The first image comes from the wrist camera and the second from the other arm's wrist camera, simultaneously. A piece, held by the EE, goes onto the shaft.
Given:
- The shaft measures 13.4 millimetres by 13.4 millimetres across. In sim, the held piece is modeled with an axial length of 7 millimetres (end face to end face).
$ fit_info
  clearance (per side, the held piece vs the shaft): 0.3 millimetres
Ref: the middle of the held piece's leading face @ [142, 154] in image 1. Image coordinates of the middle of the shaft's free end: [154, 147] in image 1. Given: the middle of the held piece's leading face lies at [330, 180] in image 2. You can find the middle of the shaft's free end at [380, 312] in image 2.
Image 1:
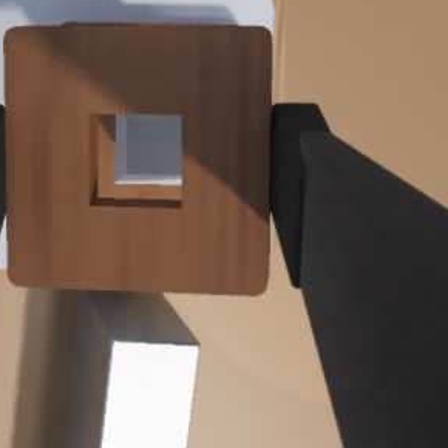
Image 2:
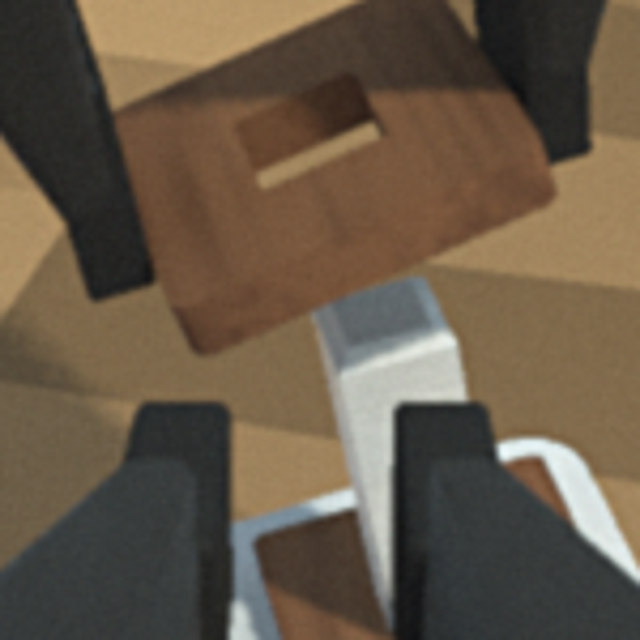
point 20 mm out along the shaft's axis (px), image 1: [156, 165]
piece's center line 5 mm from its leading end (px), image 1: [136, 159]
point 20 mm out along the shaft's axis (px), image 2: [349, 165]
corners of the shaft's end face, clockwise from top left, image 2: [329, 300], [409, 277], [431, 324], [349, 348]
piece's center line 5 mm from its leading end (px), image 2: [314, 144]
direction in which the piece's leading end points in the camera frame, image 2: [0.33, 0.68, 0.65]
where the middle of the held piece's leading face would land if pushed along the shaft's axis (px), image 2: [358, 310]
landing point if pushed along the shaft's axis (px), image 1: [141, 139]
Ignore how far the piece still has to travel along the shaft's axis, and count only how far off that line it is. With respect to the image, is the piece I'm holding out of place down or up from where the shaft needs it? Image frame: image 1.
up
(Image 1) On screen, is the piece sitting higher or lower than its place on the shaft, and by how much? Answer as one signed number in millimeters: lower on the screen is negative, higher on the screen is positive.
+1 mm
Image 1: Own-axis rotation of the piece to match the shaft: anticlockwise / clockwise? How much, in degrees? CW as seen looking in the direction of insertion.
1° clockwise
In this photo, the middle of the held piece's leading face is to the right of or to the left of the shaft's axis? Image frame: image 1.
left
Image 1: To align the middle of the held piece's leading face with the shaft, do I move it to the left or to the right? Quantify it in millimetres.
2 mm right
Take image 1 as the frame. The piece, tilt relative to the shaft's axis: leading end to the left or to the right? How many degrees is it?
9° right
